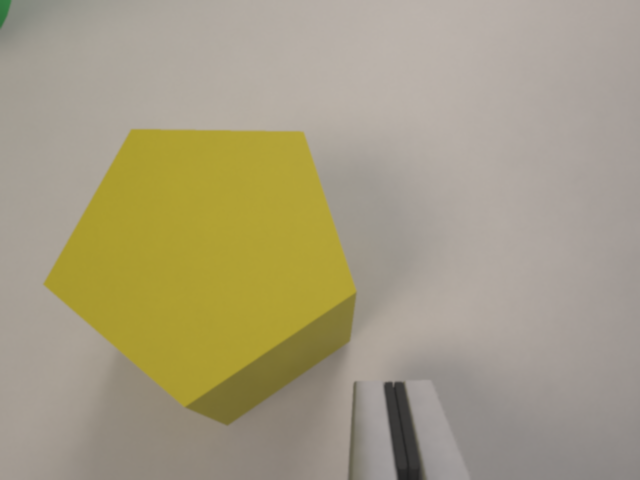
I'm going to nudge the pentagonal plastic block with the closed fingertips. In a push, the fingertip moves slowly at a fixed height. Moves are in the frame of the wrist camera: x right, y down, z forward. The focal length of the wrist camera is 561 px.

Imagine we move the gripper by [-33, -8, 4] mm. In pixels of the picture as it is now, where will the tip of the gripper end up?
[199, 371]

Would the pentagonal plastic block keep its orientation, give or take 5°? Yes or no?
No
